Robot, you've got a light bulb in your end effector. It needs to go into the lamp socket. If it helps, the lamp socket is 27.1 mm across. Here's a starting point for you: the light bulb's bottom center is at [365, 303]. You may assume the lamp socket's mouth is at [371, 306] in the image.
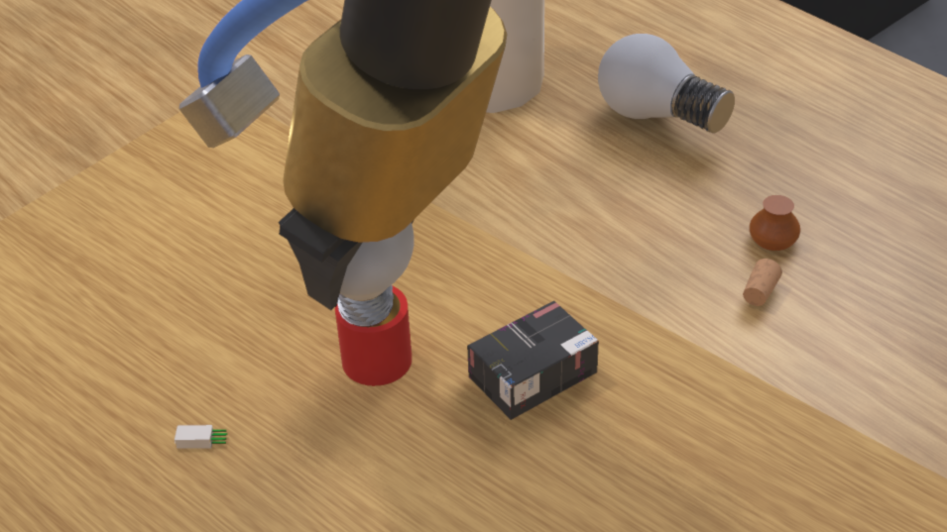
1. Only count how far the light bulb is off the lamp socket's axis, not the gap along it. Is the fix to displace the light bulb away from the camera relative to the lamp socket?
Yes
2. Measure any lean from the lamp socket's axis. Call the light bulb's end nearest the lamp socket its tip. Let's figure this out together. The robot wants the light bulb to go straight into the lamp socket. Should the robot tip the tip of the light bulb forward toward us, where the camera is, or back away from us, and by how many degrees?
Forward toward us, 17 degrees.
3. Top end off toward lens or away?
toward
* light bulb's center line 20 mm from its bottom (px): [363, 282]
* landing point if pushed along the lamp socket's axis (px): [366, 311]
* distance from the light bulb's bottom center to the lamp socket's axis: 4 mm
